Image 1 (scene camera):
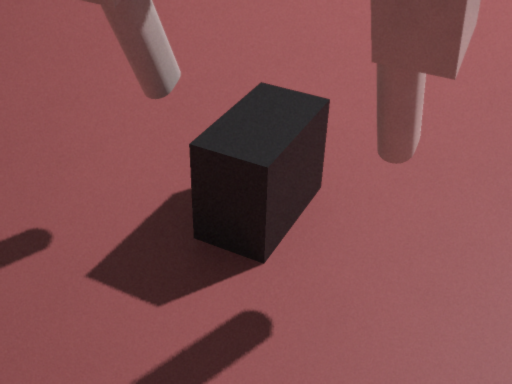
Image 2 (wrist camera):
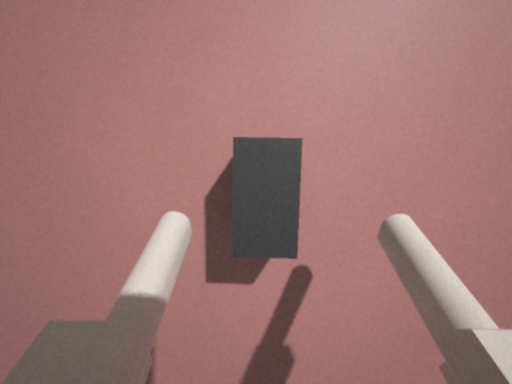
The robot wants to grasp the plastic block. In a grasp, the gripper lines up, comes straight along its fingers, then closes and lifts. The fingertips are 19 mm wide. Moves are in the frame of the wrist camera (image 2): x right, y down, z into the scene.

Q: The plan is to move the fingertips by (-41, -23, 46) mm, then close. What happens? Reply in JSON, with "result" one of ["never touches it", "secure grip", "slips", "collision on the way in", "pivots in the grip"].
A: {"result": "collision on the way in"}
